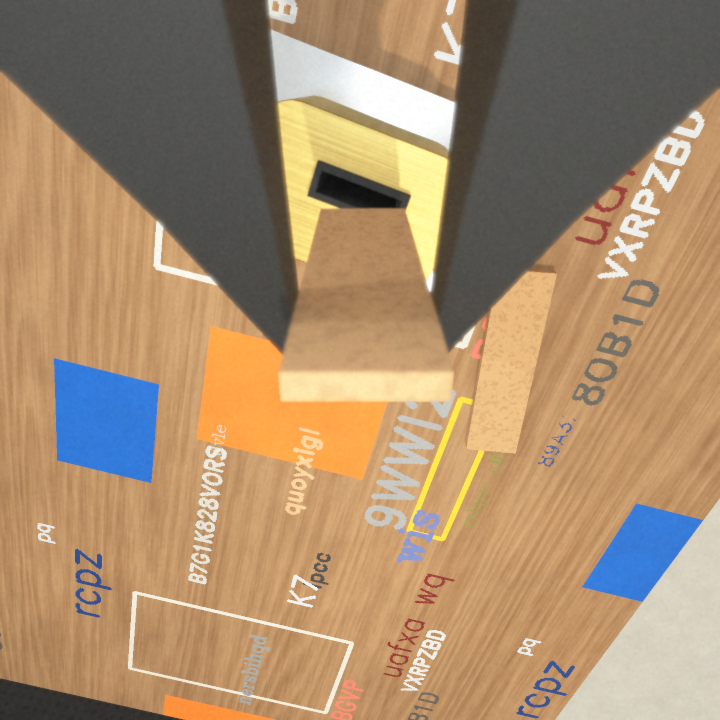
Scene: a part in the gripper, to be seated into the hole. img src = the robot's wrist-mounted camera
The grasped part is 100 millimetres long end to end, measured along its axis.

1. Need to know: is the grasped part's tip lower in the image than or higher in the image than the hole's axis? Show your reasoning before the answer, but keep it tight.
Leading end at (362, 216), hole at (358, 196)
Gap along the axis ≈ 12.8 mm
Pushed straight in, it lands at (365, 208)
Its miss has a component of 11.5 px toward the bottom of the picture
Scale that way ≈ 3.09 px/mm
Offset = 11.5 / 3.09 = 3.7 mm
=> lower
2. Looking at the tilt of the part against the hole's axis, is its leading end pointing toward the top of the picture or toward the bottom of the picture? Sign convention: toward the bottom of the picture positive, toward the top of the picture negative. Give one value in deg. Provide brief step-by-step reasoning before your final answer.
Leading end at (362, 216)
50 mm back along its center line: (363, 272)
If it were straight, that would be at (346, 265)
The difference has a component of 7.0 px toward the bottom of the picture
At about 4.2 px/mm, that's 7.0 / 4.2 = 1.7 mm
Its tail end leans asin(1.7 / 50) = 2° that way, so its leading end points toward the top of the picture
=> -2
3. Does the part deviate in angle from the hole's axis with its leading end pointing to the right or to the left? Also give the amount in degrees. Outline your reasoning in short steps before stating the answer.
Leading end at (362, 216)
50 mm back along its center line: (363, 272)
If it were straight, that would be at (346, 265)
The difference has a component of 17.3 px to the right
At about 4.33 px/mm, that's 17.3 / 4.33 = 4.0 mm
Its tail end leans asin(4.0 / 50) = 5° that way, so its leading end points to the left
=> left, 5°
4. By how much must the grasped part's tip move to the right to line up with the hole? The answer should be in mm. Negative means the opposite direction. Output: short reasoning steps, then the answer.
Leading end at (362, 216), hole at (358, 196)
Gap along the axis ≈ 12.8 mm
Pushed straight in, it lands at (365, 208)
Its miss has a component of 7.1 px to the right
Scale that way ≈ 3.01 px/mm
Offset = 7.1 / 3.01 = 2.4 mm
=> -2.4
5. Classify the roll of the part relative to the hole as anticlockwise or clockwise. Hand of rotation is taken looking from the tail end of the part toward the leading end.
anticlockwise
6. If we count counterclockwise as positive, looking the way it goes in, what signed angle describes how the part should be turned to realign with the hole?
-19°
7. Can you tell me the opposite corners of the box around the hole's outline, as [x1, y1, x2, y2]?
[315, 170, 401, 221]
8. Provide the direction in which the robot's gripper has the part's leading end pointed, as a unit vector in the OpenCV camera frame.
[0.00, -0.49, 0.87]
